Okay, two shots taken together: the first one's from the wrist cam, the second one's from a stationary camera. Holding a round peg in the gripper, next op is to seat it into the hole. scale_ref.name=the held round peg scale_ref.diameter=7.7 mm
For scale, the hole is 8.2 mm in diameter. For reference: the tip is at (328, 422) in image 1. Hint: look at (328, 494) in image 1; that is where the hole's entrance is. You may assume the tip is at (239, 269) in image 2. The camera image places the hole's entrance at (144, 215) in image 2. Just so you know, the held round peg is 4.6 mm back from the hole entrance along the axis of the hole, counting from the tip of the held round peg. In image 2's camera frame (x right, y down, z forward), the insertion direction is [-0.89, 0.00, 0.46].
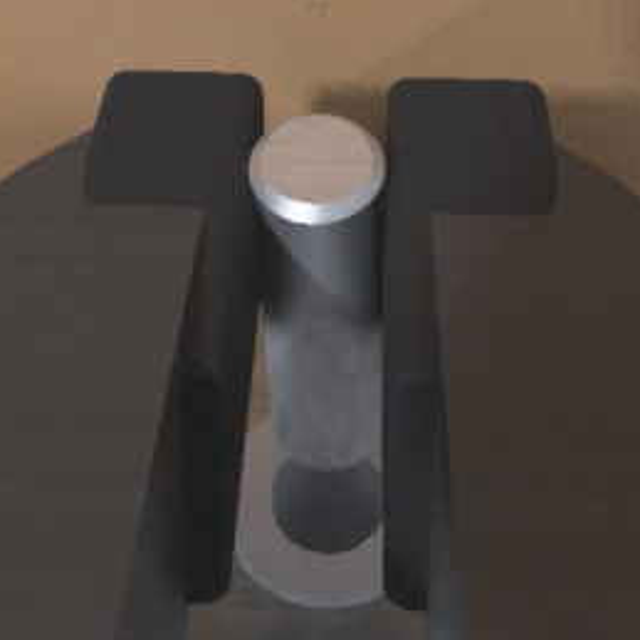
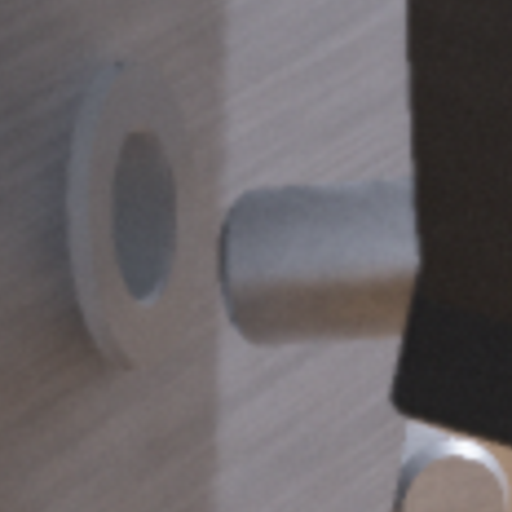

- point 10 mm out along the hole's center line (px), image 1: (329, 419)
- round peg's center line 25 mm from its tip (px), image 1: (318, 210)
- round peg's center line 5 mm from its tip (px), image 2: (337, 262)
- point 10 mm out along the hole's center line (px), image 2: (338, 207)
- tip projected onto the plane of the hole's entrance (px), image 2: (151, 272)
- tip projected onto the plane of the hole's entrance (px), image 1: (328, 456)
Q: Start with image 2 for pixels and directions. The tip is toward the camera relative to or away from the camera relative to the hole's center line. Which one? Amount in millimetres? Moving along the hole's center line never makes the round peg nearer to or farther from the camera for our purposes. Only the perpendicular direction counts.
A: away, 0.7 mm
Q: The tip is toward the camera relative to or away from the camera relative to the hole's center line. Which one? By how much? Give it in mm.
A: away, 0.7 mm
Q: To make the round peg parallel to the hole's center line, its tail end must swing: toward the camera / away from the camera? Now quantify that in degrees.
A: toward, 1.2 deg
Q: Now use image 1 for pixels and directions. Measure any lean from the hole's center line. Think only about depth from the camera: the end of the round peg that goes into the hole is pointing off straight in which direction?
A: Away from the camera
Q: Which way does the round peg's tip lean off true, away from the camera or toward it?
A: Away
